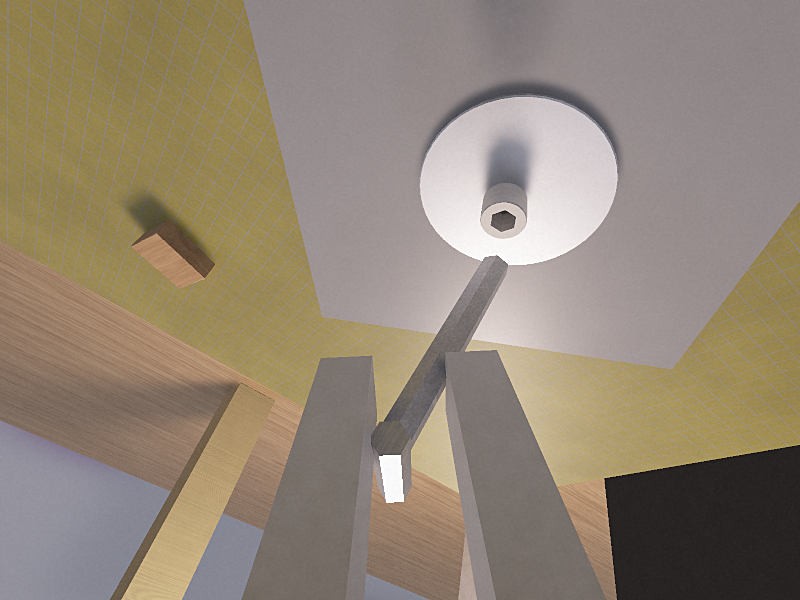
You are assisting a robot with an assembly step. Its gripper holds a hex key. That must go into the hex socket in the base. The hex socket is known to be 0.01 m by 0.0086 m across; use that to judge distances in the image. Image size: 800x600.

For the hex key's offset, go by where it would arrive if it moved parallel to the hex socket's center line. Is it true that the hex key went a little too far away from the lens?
Yes
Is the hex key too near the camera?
No
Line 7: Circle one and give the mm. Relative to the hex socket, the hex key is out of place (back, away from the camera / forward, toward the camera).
Back, away from the camera, 3.1 mm
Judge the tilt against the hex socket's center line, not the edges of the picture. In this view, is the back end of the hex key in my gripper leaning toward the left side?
Yes
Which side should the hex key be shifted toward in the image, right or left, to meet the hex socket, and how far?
Right, 1.1 mm
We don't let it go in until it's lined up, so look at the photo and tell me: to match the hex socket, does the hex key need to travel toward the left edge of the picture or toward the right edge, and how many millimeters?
Toward the right edge, 1.1 mm
